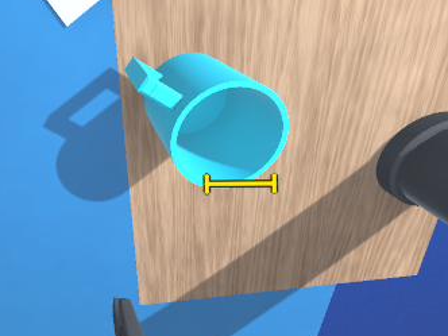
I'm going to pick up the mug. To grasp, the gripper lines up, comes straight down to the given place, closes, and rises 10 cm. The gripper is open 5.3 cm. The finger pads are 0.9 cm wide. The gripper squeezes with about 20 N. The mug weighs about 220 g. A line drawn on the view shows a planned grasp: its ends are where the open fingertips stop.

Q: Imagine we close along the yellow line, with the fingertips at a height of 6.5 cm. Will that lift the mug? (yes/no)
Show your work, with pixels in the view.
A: Open fingertips: (206, 184) and (274, 183)
Way in: clear.
Between the pads: nothing. They close 1.1 cm to the side of it.
Answer: no
